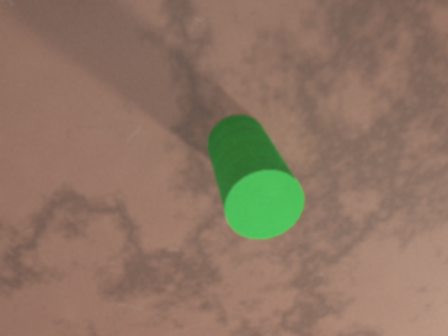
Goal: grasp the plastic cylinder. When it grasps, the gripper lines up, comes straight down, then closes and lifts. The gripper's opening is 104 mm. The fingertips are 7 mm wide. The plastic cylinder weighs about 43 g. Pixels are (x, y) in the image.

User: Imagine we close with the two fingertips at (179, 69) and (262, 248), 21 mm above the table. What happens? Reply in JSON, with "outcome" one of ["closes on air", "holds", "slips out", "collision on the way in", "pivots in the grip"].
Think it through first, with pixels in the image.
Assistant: Way in: clear.
The fingers overlap it by 44 mm from their tips.
Width at the pads: 26 mm
Once gripped, the pads press on it about 25° from head-on.
Weight: about 43 g
Center of mass: (248, 170), 10 mm horizontally from the middle of where it's gripped
The pads can hold that.
Answer: {"outcome": "holds"}
